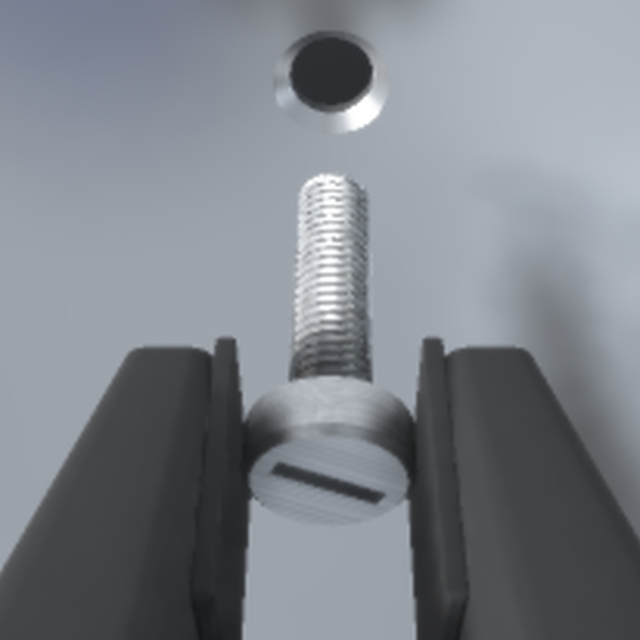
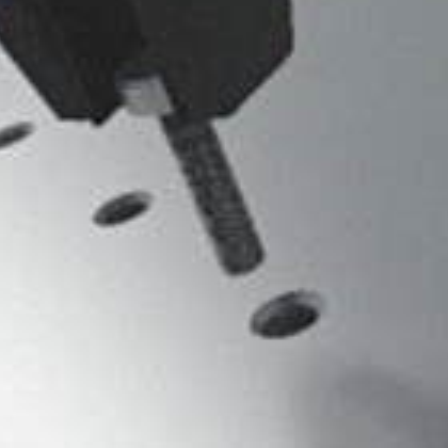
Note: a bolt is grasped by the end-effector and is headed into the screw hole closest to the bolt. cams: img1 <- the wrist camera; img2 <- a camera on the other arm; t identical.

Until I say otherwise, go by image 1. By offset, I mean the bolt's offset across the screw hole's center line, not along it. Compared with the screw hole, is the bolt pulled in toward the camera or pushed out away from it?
Pushed out
